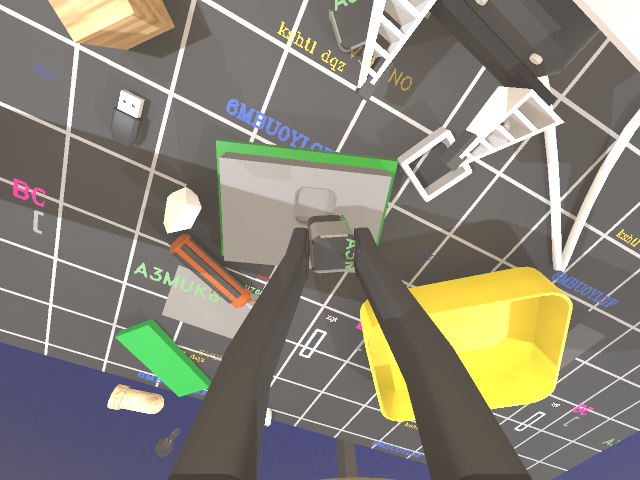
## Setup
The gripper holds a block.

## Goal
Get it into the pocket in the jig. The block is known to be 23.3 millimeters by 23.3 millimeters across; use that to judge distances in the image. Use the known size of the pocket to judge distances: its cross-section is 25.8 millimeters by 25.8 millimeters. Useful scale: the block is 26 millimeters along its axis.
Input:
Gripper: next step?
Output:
Tilt the block's tail end 7° to the left, pivoting on its leading end. Roll it 7° clockwise, as seen from its tail end. Shift the block 7.5 mm to the left and 5.0 mm nearer to the camera. Then push it straight in.
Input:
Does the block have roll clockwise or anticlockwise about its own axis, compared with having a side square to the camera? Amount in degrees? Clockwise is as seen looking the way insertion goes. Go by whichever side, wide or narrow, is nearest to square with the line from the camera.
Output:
16° clockwise
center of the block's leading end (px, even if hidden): (326, 232)
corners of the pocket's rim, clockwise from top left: (296, 187), (336, 191), (331, 226), (294, 223)
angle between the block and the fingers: 7°
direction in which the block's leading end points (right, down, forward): [-0.12, -0.49, 0.87]
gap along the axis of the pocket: 26.6 mm
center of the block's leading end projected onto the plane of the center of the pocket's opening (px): (325, 214)
